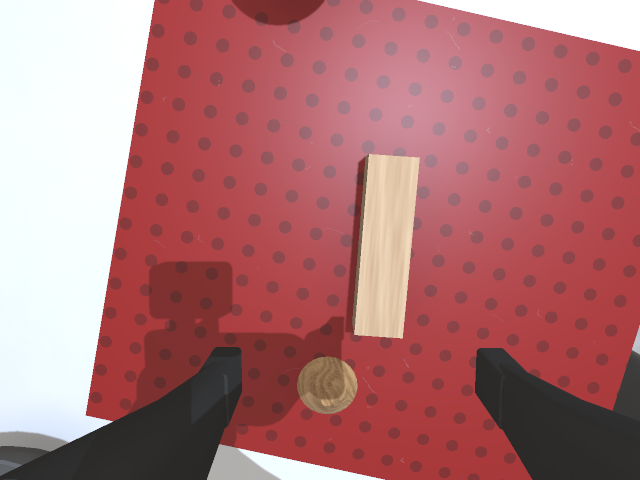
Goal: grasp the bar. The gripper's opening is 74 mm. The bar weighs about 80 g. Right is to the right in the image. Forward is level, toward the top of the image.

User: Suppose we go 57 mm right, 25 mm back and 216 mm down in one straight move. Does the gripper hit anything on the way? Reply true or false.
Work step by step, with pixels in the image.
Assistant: Path of the gripper's tip: (358, 370) to (413, 290)
Height above the table: 218 mm to 3 mm
After 197 mm, a finger hits the bar at (357, 304).
Answer: true
